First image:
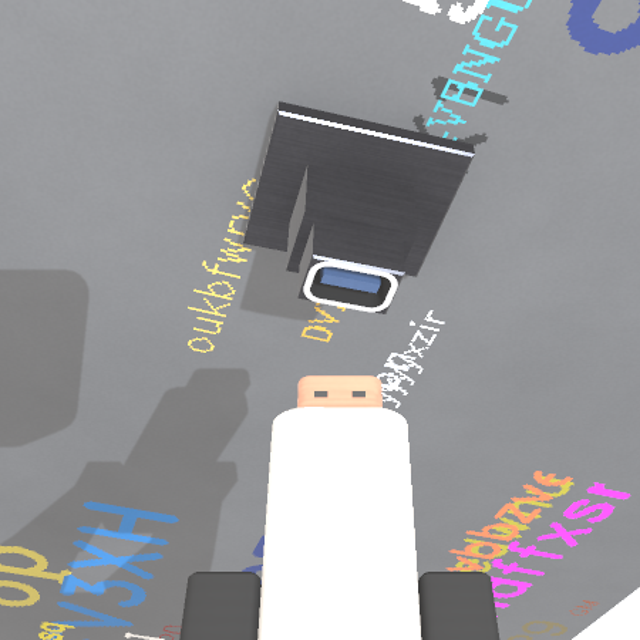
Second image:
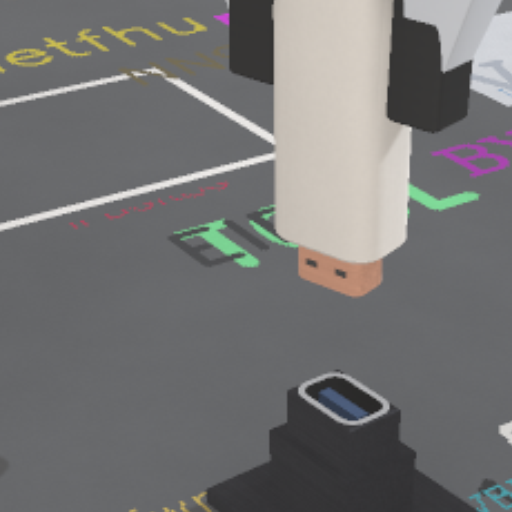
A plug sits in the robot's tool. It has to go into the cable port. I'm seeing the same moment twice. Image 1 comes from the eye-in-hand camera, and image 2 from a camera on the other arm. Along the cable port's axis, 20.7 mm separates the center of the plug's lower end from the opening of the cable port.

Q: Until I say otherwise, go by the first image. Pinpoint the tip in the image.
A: (339, 389)

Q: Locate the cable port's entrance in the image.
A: (350, 287)

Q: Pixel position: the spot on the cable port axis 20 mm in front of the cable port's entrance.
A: (350, 386)

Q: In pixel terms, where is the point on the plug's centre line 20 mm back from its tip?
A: (339, 518)

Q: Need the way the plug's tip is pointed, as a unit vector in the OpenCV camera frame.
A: [0.00, -0.68, 0.73]

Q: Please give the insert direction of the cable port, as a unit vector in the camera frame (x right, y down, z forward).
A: [0.01, -0.67, 0.74]

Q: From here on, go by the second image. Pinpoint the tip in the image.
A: (339, 278)

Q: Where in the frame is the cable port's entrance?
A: (343, 398)

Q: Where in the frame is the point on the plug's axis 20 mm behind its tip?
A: (341, 156)

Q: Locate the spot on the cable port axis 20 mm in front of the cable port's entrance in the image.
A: (346, 287)

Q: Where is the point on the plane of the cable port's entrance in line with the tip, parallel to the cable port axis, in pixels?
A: (336, 394)

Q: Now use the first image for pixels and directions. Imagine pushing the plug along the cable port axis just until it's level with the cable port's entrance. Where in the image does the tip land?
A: (340, 285)

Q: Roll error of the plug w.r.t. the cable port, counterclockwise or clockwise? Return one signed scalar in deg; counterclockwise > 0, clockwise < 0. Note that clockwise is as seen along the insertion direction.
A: 15

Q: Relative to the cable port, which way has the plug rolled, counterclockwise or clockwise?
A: counterclockwise

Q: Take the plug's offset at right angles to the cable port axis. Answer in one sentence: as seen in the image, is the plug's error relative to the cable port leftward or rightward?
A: Its error is leftward.

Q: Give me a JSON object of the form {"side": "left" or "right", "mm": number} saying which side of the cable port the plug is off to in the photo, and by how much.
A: {"side": "left", "mm": 1.6}

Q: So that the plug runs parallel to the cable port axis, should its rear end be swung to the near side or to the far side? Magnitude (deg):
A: 1° to the near side

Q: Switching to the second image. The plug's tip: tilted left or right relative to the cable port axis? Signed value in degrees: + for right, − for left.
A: 0

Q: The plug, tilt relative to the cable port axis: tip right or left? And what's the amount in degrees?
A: 0°

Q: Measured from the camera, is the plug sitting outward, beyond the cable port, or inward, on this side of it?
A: Outward

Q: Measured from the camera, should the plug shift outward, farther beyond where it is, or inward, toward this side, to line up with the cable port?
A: Inward
